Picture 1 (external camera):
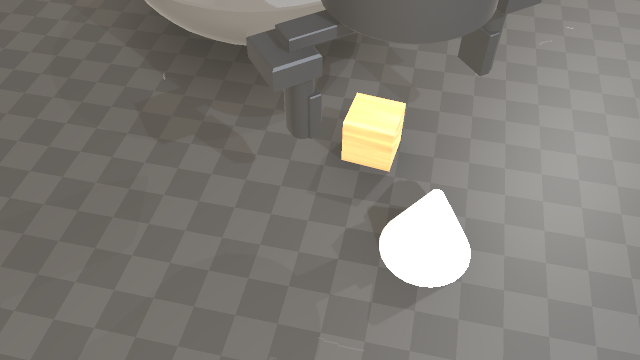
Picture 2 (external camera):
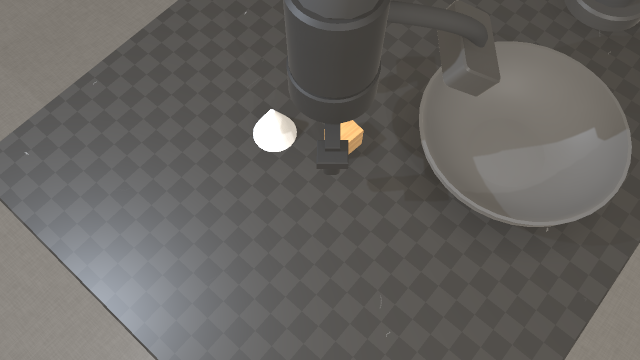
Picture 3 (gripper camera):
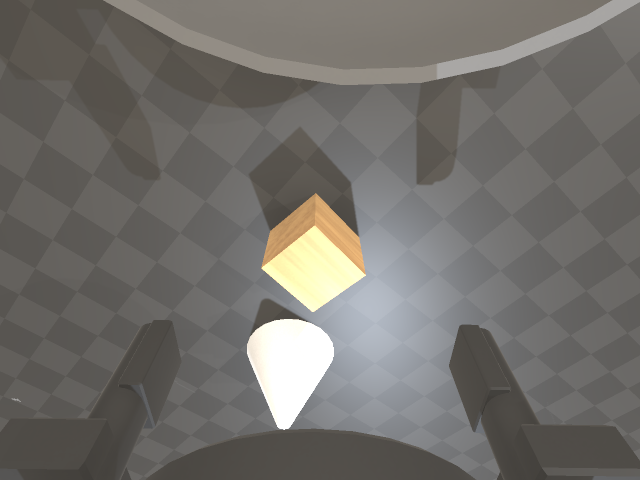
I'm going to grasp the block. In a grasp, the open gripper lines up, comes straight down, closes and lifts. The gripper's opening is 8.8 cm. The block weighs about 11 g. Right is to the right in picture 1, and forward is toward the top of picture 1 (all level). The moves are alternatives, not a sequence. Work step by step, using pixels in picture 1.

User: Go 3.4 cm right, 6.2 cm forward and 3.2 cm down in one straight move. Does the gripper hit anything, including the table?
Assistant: Path of the gripper's tip: (394, 93) to (436, 66)
Height above the table: 4.9 cm to 1.7 cm
After 5.5 cm, a finger hits the block at (357, 109).
Answer: Yes.

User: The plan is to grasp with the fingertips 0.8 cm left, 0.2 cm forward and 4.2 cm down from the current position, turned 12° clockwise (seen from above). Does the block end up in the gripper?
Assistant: Open fingertips: (292, 168) and (447, 136)
Their height above the table: 0.7 cm
Way in: clear.
The fingers overlap it by 2.0 cm from their tips.
Width at the pads: 3.4 cm
Once gripped, the pads press on it about 10° from head-on.
Weight: about 11 g
Center of mass: (373, 132), 0.7 cm horizontally from the middle of where it's gripped
The pads can hold that.
Answer: Yes

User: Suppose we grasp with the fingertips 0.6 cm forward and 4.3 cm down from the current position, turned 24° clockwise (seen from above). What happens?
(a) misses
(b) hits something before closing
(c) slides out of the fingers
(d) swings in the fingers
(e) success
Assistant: Open fingertips: (303, 150) and (464, 142)
Their height above the table: 0.7 cm
Way in: clear.
The fingers overlap it by 2.0 cm from their tips.
Width at the pads: 3.2 cm
Once gripped, the pads press on it about 5° from head-on.
Weight: about 11 g
Center of mass: (373, 132), 0.5 cm horizontally from the middle of where it's gripped
The pads can hold that.
Answer: e

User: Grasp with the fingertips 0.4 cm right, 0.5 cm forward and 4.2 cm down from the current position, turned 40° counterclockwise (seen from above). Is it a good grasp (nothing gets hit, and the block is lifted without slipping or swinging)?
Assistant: Open fingertips: (367, 205) and (415, 97)
Their height above the table: 0.8 cm
Way in: clear.
The fingers overlap it by 2.0 cm from their tips.
Width at the pads: 2.5 cm
Once gripped, the pads press on it head-on.
Weight: about 11 g
Center of mass: (373, 132), 1.1 cm horizontally from the middle of where it's gripped
The pads can hold that.
Answer: Yes

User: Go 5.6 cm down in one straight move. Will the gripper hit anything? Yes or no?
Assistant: Path of the gripper's tip: (394, 93) to (384, 172)
Height above the table: 4.9 cm to -0.7 cm
After 5.0 cm, a finger hits the table at (442, 128).
Answer: Yes
